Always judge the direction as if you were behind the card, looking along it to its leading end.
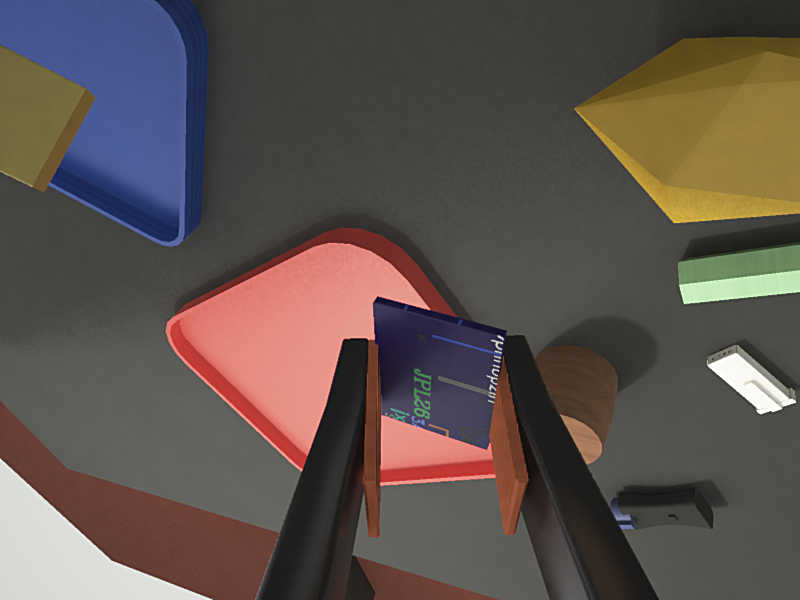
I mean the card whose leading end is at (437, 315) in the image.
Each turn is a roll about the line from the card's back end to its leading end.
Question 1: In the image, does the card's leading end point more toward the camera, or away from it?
toward
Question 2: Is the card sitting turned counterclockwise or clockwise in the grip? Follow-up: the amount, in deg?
counterclockwise, 24 degrees
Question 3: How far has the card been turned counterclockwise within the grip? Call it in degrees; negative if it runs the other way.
24
